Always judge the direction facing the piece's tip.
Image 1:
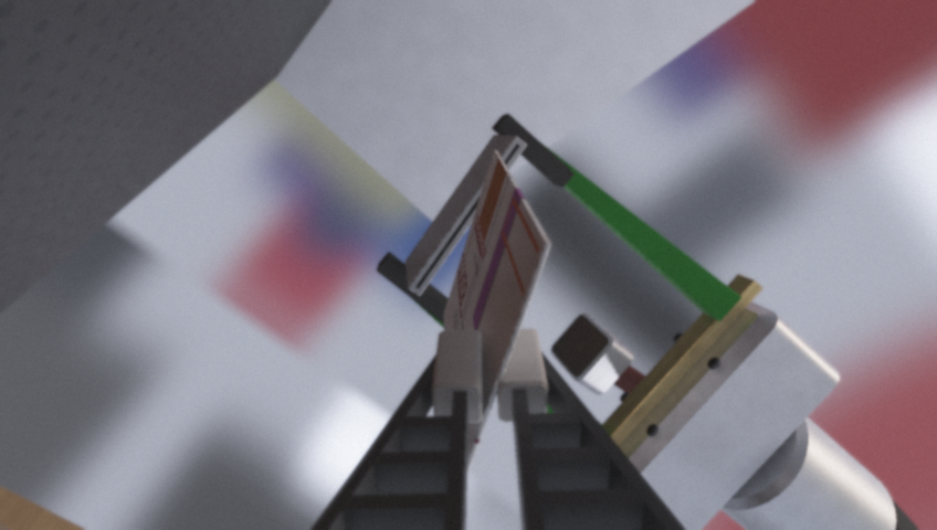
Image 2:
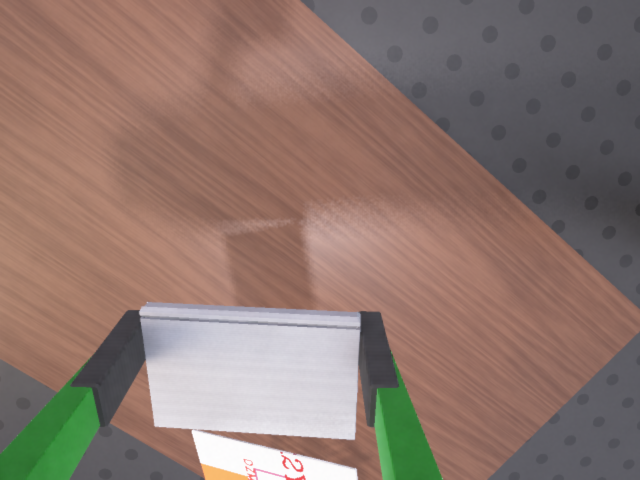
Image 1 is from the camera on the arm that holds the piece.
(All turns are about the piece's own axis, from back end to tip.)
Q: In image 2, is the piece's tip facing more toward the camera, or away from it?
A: Toward
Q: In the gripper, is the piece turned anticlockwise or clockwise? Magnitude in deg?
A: Anticlockwise, 19°
